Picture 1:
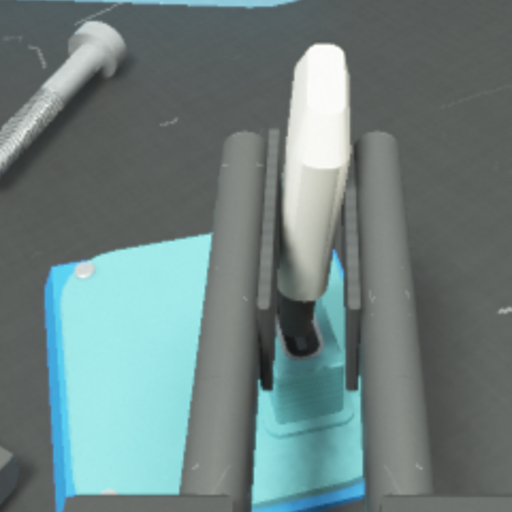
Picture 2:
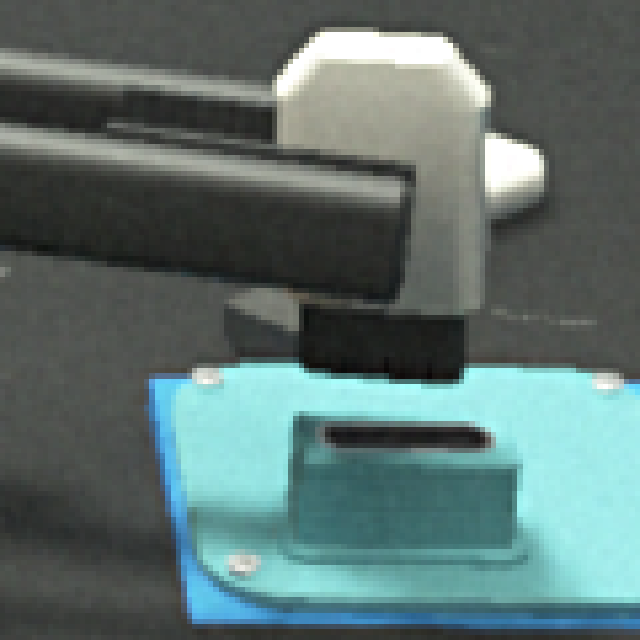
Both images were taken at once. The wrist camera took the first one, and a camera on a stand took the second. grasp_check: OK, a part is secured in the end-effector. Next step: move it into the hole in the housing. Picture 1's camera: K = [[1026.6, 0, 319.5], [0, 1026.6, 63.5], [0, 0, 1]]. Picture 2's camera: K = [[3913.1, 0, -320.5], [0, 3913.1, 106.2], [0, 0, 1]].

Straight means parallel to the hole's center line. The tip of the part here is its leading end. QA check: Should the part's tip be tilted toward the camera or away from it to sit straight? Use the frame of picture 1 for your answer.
The tip should be tilted 4.2° toward the camera.
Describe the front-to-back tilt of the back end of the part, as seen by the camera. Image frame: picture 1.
Leaning toward the camera
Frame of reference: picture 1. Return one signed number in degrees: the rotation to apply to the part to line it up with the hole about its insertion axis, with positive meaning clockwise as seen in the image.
-14.8
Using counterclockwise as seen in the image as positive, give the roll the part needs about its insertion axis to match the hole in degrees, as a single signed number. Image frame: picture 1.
14.8
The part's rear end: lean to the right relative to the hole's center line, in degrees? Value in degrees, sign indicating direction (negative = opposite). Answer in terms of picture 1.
5.8
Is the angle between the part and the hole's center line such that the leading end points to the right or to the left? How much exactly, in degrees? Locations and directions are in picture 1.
left, 5.8°
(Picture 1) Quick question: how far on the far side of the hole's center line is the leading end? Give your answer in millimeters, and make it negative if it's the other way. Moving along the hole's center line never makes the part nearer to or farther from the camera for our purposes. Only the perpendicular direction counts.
-4
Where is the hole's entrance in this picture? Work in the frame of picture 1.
[292, 311]
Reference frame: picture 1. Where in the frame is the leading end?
[296, 289]
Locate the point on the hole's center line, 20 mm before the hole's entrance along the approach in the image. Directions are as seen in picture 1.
[290, 230]
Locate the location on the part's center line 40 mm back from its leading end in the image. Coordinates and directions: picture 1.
[320, 114]
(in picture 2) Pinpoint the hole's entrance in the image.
[406, 436]
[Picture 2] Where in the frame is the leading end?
[382, 370]
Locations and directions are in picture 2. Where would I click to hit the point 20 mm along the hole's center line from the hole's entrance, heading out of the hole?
[420, 298]
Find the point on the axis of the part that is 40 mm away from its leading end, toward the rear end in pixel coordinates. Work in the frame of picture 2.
[382, 98]
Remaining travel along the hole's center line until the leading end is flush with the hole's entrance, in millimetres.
10 mm
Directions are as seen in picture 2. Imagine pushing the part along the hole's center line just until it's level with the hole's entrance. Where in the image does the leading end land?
[375, 436]
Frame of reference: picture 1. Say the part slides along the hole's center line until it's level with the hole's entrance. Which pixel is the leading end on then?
[297, 327]
